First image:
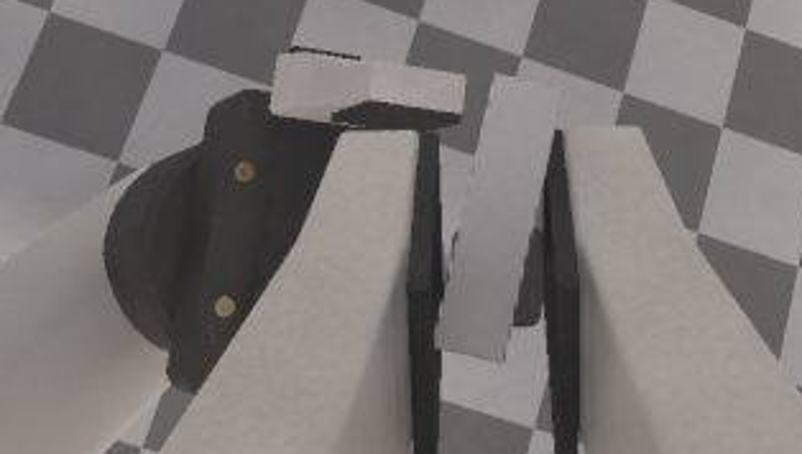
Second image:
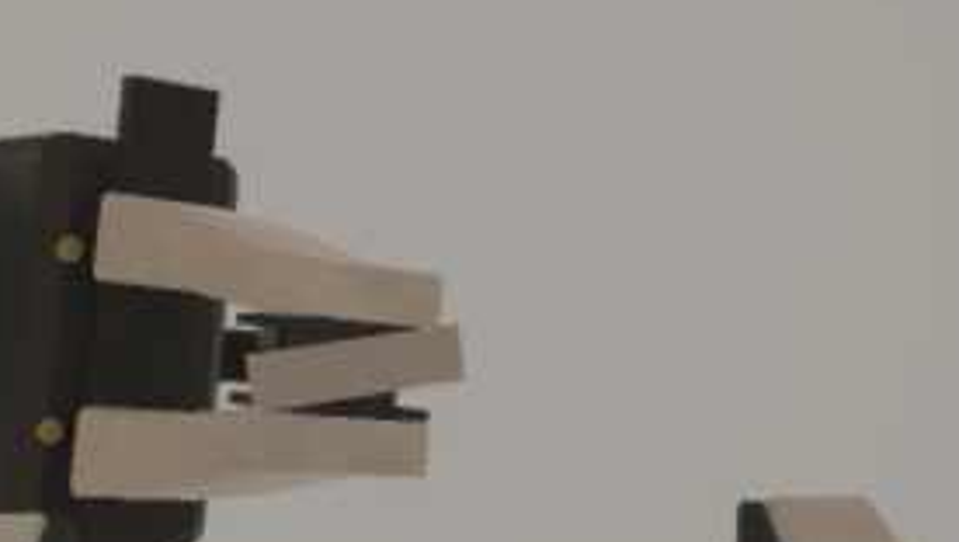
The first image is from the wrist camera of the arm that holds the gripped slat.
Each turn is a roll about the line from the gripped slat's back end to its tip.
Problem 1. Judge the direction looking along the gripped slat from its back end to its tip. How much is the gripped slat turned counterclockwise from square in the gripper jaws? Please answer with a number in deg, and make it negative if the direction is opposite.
-14

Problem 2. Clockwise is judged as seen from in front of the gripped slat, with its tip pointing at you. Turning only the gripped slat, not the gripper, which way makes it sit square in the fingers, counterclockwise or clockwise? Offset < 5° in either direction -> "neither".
Clockwise

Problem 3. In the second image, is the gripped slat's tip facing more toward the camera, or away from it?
Toward

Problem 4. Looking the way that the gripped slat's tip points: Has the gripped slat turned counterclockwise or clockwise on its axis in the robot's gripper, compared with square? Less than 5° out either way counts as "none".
Clockwise
